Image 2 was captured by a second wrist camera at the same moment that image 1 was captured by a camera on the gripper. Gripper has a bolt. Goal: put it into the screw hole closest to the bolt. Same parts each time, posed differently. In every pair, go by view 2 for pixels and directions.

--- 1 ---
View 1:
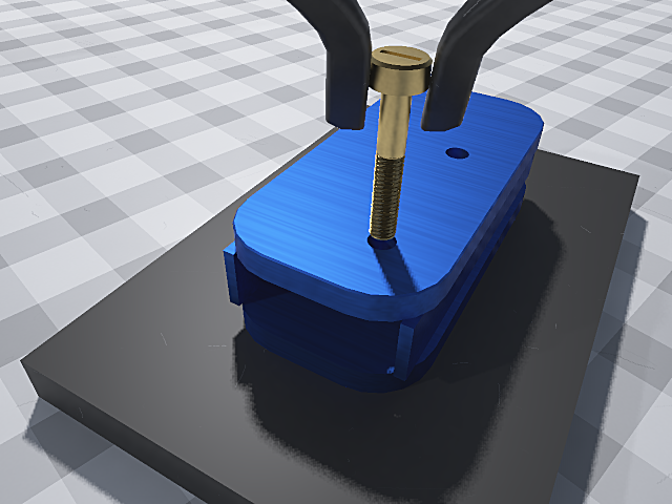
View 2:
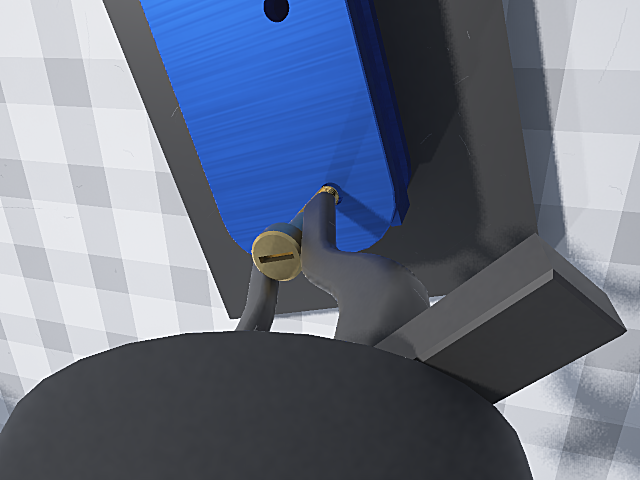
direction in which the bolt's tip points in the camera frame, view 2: [0.28, -0.41, 0.87]

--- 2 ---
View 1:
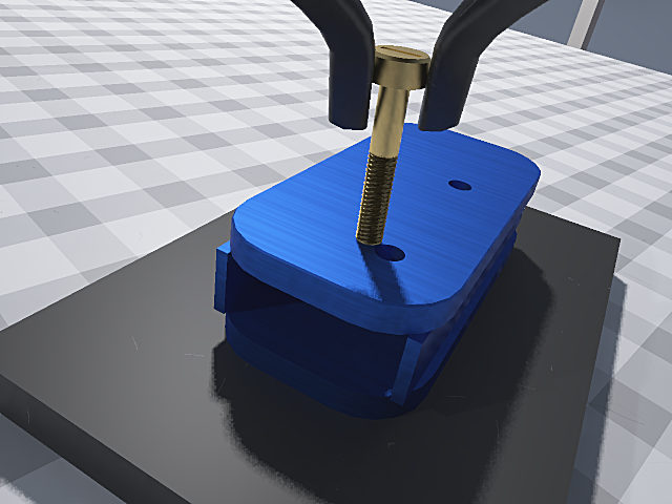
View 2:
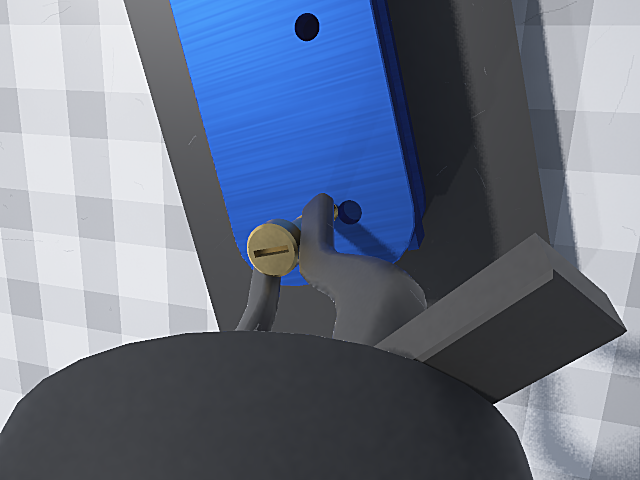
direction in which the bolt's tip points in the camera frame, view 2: [0.30, -0.27, 0.91]

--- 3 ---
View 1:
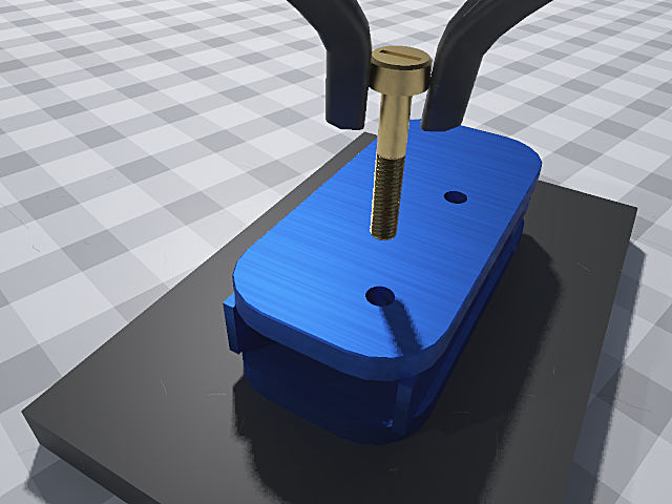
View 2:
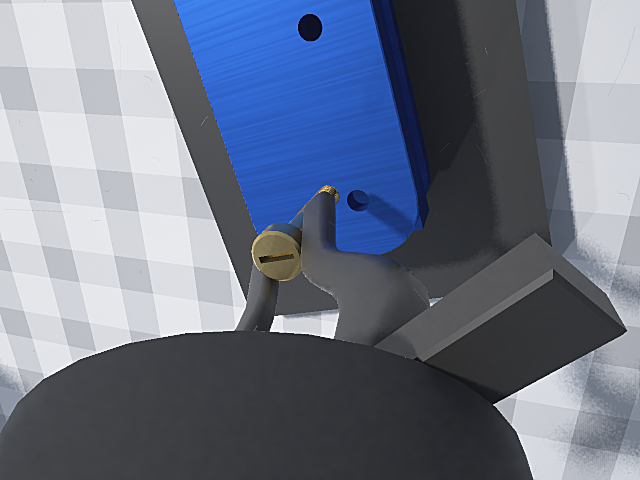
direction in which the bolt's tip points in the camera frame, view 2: [0.28, -0.41, 0.87]
